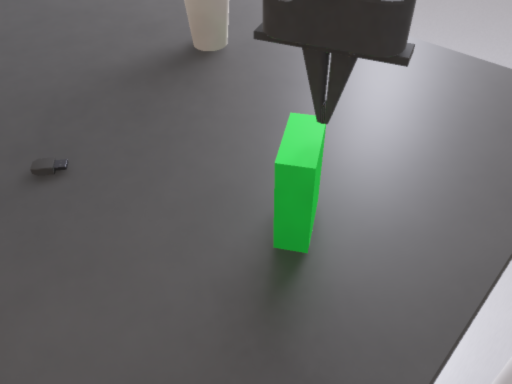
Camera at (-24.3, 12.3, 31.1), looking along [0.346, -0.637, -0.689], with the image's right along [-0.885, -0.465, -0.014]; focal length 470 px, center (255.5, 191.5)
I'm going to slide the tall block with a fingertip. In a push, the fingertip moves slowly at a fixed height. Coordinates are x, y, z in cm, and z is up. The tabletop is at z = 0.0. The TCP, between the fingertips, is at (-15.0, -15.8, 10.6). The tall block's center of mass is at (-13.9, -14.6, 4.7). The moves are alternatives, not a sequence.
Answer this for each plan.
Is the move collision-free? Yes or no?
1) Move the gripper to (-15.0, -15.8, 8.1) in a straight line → No
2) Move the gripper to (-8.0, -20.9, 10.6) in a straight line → Yes
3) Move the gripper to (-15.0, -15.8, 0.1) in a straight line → No
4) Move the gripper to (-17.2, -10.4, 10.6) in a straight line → Yes
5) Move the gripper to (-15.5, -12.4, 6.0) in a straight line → No
